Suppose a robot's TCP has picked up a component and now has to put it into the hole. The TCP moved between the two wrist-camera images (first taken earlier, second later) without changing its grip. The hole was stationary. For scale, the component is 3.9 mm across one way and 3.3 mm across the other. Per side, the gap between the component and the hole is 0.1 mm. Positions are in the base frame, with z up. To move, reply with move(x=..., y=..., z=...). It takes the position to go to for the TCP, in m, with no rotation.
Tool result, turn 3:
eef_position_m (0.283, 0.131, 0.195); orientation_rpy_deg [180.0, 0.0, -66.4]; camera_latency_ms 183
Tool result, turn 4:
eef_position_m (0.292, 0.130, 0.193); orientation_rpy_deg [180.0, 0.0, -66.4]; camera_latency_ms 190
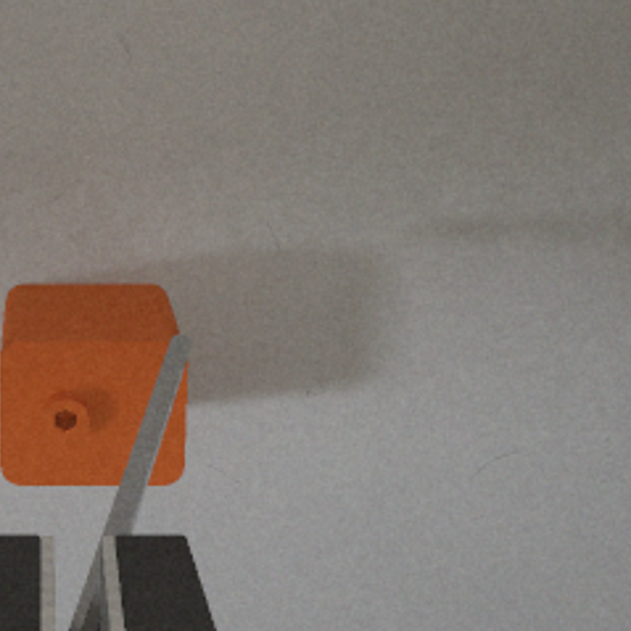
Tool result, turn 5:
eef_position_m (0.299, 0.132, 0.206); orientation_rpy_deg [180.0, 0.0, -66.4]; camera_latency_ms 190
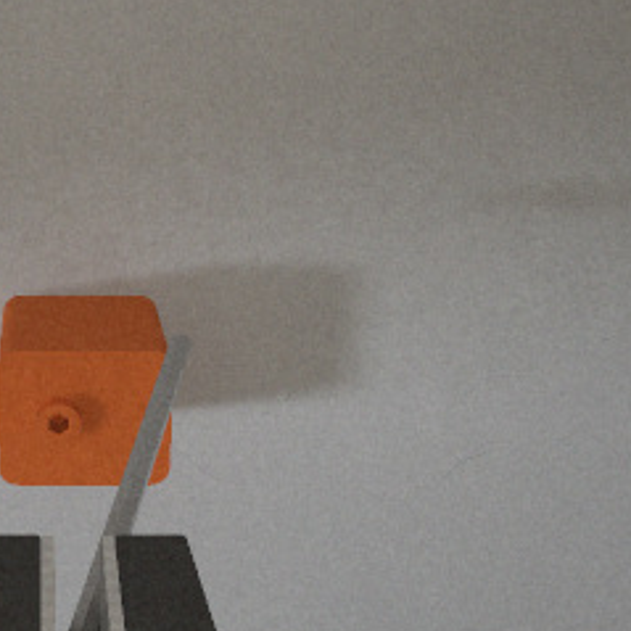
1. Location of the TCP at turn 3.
(0.283, 0.131, 0.195)
